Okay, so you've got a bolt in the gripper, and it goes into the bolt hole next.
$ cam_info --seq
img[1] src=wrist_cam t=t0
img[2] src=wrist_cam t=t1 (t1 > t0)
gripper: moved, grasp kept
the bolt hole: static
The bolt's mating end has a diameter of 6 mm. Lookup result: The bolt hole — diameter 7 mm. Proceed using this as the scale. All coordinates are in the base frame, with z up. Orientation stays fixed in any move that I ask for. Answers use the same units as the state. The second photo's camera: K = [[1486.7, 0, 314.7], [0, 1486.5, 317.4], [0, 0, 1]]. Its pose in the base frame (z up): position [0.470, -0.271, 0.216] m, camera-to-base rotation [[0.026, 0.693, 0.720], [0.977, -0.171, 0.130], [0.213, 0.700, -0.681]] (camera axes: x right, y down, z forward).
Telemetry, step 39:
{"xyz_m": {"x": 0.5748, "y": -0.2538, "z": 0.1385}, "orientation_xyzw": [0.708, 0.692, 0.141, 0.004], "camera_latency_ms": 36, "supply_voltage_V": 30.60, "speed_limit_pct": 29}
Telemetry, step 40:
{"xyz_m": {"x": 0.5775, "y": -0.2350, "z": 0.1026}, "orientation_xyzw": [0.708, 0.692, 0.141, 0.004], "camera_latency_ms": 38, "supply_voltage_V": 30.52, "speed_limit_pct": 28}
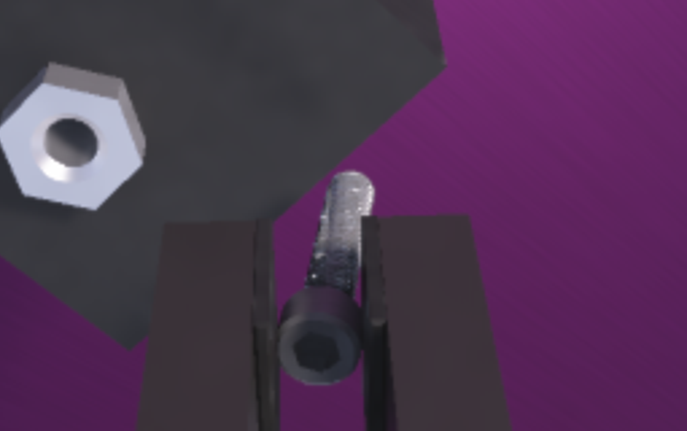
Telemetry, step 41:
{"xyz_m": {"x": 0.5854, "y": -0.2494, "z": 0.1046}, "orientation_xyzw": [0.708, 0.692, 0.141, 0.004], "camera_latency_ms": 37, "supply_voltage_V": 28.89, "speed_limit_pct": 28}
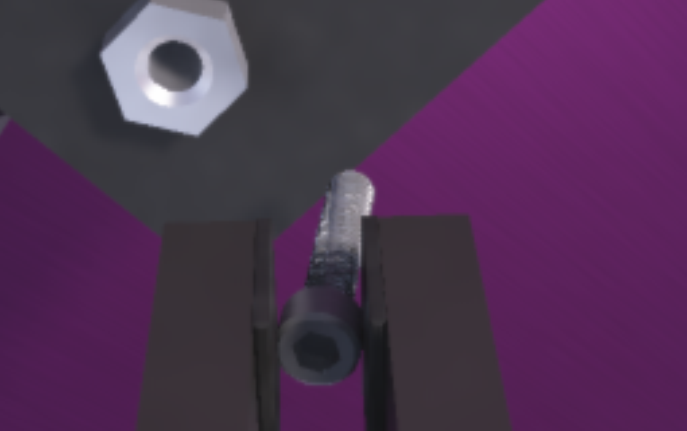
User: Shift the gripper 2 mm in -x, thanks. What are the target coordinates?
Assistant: {"x": 0.5834, "y": -0.2494, "z": 0.1046}

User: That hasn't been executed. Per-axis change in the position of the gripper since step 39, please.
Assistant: {"x": 0.0106, "y": 0.0044, "z": -0.0339}

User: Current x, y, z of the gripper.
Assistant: {"x": 0.5854, "y": -0.2494, "z": 0.1046}
